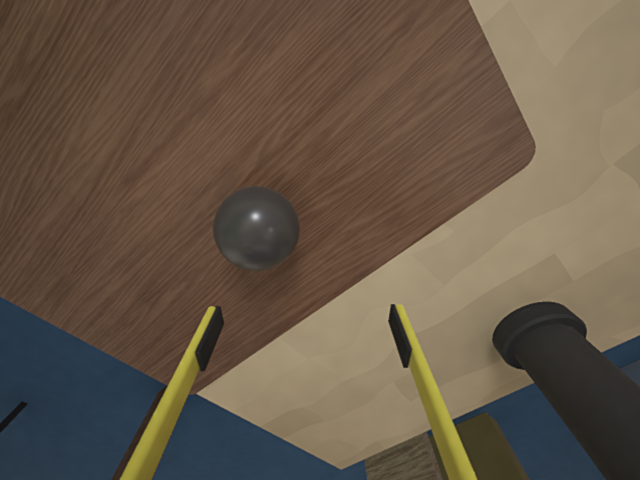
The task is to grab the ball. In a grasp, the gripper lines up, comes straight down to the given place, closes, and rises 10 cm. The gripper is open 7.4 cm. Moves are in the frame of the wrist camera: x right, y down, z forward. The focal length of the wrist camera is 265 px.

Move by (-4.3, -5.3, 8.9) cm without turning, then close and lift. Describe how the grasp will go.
It's held firmly, and lifts cleanly.

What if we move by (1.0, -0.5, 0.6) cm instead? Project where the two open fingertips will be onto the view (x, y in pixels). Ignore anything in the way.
(247, 300) and (406, 298)

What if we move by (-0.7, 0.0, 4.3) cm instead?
(237, 294) and (359, 293)
